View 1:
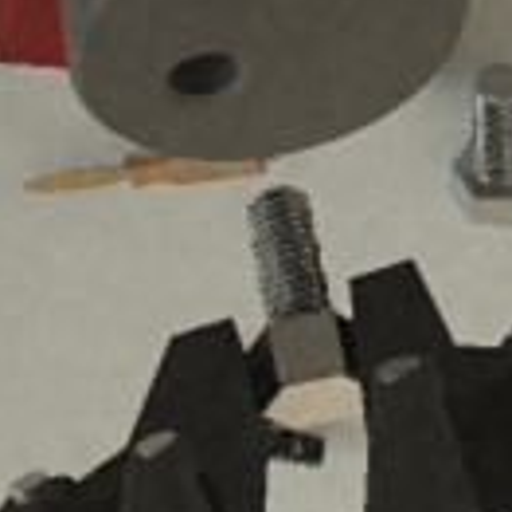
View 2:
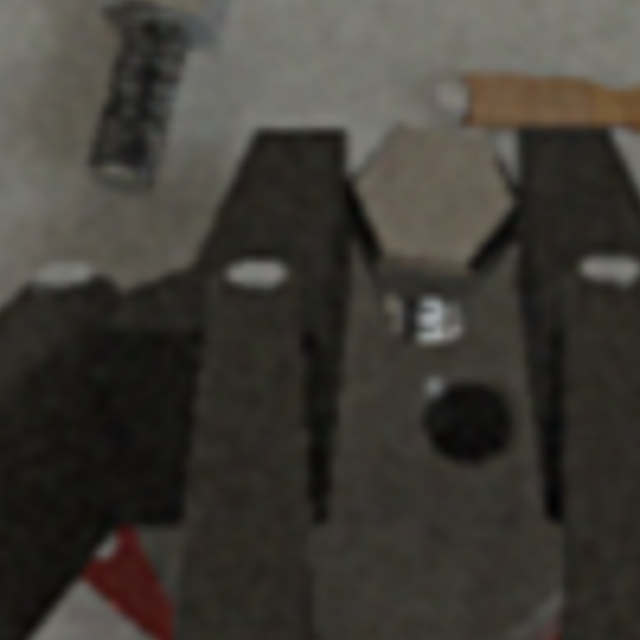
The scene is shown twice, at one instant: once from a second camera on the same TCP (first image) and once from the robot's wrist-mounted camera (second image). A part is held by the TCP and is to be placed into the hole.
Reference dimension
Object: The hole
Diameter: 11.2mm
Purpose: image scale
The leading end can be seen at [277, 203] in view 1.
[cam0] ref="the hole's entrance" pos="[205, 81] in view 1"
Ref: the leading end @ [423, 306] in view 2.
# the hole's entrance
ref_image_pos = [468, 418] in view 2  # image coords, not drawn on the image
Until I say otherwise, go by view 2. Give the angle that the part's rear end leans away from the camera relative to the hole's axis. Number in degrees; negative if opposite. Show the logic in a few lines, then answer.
If it were straight, the part would be seen about 24° from end-on
It's seen about 20° from end-on
Its rear end leans 24 - 20 = 4° toward the camera, so its leading end points away from the camera
So: -4
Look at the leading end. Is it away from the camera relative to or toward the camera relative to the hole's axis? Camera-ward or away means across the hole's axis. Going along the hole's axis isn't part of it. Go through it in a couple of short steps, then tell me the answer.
View 2: leading end at [423, 306], hole at [468, 418]
View 1: leading end at [277, 203], hole at [205, 81]
Let g be the gap along the axis, d the offset away from view 2's camera, and s the offset to the right in view 2
s ≈ -6.2 mm
In view 2 it looks 12.1 mm out along the axis: 0.35 g + 0.94 d + 0.04 s = 12.1
In view 1 it looks 20.0 mm out along the axis: 0.81 g + 0.58 d + 0.05 s = 20.0
Solving: g = 21.4 mm, d = 5.2 mm
So: Away
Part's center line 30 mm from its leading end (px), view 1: [314, 382]
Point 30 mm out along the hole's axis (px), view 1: [241, 249]
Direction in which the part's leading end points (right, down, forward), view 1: [-0.19, -0.83, 0.52]
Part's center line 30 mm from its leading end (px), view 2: [433, 205]
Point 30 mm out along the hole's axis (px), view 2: [478, 322]
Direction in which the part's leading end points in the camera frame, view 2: [-0.04, 0.46, 0.89]
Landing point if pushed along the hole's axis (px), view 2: [421, 375]
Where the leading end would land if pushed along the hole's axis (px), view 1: [250, 89]
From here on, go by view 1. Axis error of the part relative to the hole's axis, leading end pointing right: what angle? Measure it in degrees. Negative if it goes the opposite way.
+1
